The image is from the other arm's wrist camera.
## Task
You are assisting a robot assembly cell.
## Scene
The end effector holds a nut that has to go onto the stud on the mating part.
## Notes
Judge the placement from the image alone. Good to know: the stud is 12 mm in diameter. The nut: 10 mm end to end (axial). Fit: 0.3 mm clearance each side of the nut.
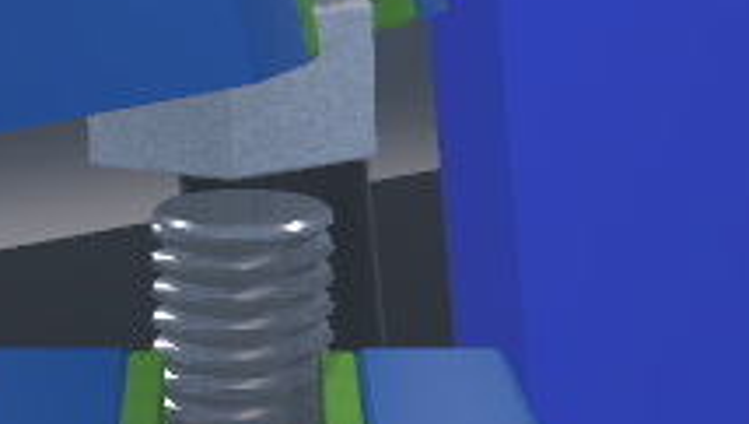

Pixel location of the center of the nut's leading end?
(233, 144)
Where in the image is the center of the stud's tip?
(242, 207)
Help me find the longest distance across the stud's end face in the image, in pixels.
180 px
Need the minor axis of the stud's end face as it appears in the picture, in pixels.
40 px
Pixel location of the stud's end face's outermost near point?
(242, 228)
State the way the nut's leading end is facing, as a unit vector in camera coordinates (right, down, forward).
[0.03, 0.98, 0.17]
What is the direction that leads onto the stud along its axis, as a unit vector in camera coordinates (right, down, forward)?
[0.00, 0.99, 0.14]
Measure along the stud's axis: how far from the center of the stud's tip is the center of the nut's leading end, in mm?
1.8 mm
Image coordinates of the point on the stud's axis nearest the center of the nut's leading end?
(242, 179)
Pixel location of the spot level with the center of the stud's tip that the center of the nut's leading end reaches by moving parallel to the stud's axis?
(233, 169)
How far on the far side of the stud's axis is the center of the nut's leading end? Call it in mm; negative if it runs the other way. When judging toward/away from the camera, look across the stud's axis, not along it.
+12.0
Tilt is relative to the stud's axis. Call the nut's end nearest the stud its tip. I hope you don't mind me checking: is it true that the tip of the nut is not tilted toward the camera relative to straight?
Yes
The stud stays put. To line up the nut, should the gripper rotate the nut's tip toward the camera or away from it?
Rotate the tip 2° toward the camera.
